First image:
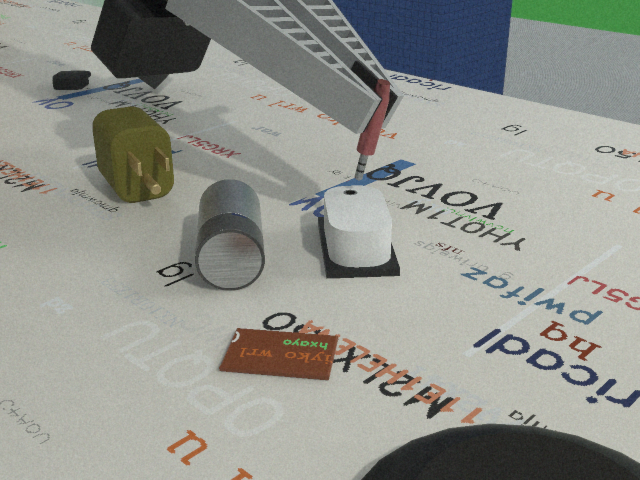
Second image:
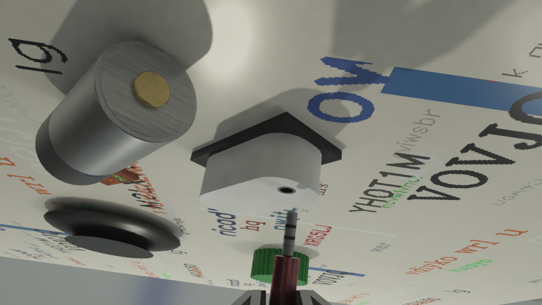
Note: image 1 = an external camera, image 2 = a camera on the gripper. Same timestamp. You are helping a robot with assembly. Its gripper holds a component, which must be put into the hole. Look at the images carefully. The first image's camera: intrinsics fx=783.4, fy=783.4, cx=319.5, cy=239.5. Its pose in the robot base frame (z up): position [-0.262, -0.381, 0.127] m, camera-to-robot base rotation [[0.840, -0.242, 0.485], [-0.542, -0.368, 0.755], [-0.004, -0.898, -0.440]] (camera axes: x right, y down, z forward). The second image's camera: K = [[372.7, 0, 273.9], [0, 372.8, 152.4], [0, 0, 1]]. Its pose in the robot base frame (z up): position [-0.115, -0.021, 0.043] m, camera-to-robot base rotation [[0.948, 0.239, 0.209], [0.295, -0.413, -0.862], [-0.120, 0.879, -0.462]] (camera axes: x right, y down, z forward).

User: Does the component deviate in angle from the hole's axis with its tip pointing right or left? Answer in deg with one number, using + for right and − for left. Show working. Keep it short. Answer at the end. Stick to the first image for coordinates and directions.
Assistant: Tip at (358, 178)
30 mm back along its center line: (374, 116)
If it were straight, that would be at (359, 110)
The difference has a component of 15.3 px right
At about 2.47 px/mm, that's 15.3 / 2.47 = 6.2 mm
Its rear end leans asin(6.2 / 30) = 12° that way, so its tip points left
=> -12
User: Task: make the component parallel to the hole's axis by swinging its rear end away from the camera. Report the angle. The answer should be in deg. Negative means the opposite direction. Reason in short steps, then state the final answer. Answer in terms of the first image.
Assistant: If it were straight, the component would be seen about 68° from end-on
It's seen about 59° from end-on
Its rear end leans 68 - 59 = 9° closer to the camera, so its tip points farther from the camera
=> 9
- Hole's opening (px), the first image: (350, 192)
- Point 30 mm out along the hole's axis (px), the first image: (351, 125)
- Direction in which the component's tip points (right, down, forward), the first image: [-0.19, 0.79, 0.59]
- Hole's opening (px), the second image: (286, 190)
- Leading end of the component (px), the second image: (292, 211)
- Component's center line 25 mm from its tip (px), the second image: (282, 294)
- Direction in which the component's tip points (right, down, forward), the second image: [0.13, -0.97, 0.21]
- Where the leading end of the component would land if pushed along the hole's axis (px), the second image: (294, 193)
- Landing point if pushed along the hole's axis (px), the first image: (357, 191)
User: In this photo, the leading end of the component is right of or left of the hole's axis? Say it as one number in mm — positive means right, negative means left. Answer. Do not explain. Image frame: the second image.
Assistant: 2.6
